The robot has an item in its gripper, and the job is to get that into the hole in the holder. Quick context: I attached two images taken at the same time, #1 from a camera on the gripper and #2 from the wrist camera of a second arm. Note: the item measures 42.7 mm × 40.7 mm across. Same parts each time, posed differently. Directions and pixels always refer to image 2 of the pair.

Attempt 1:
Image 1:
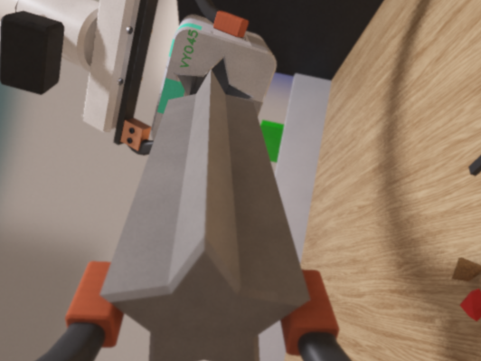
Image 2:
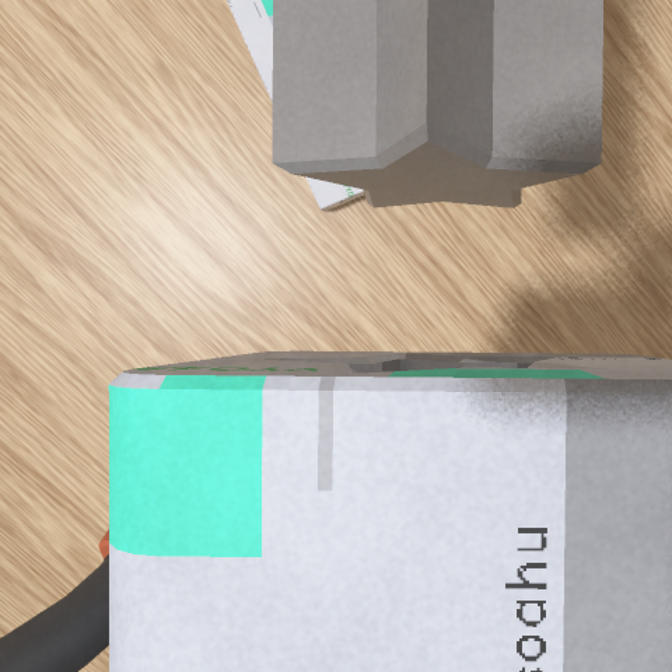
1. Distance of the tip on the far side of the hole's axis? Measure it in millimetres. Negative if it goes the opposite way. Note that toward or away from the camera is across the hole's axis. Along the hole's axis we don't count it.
0.0
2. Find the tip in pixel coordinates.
(438, 185)
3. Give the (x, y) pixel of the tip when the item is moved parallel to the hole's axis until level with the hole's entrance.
(436, 360)
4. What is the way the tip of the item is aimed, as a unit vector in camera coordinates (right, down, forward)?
[-0.01, 1.00, 0.02]

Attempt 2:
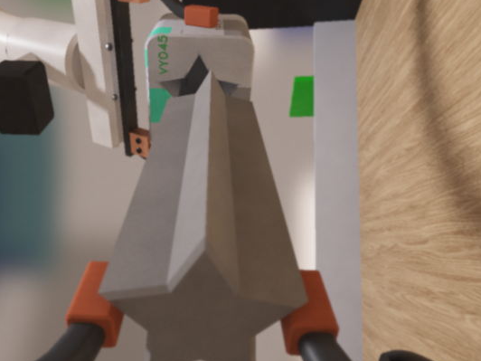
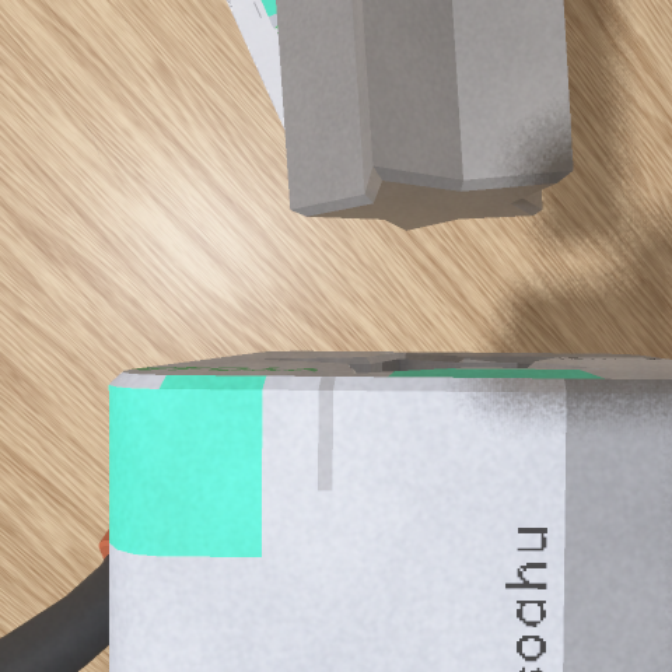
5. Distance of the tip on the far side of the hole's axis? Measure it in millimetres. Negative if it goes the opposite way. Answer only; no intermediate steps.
6.7
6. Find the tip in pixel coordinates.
(437, 208)
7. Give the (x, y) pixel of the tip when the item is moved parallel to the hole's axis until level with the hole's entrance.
(436, 358)
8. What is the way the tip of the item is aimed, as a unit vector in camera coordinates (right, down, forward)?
[0.06, 1.00, 0.02]

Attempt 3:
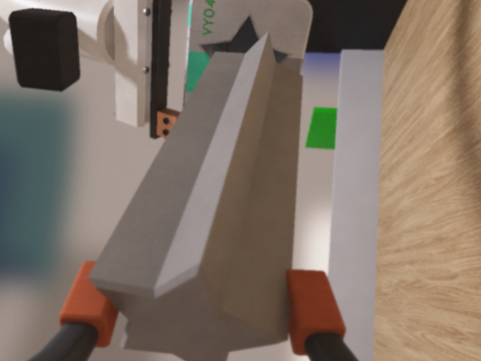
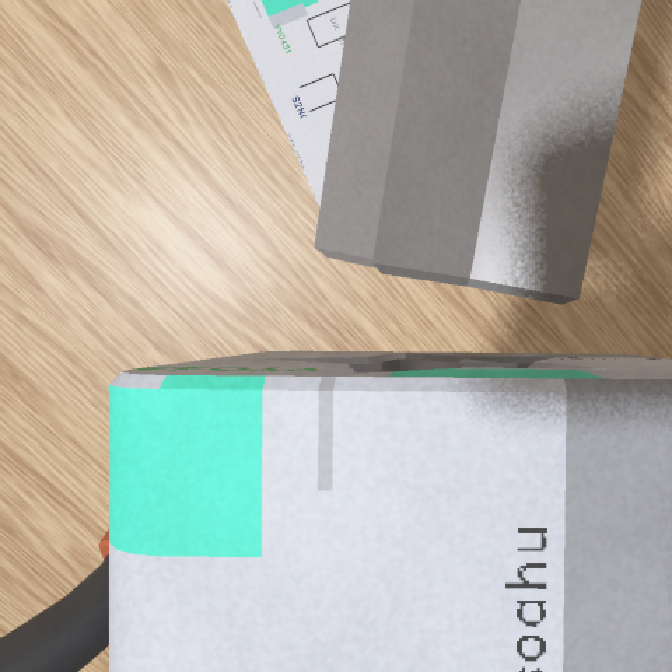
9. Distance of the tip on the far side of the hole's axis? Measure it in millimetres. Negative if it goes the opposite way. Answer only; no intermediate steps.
6.5
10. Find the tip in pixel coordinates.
(452, 280)
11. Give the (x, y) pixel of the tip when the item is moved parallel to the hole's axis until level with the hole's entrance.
(451, 358)
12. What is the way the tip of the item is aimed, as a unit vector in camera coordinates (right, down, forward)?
[-0.18, 0.98, 0.13]
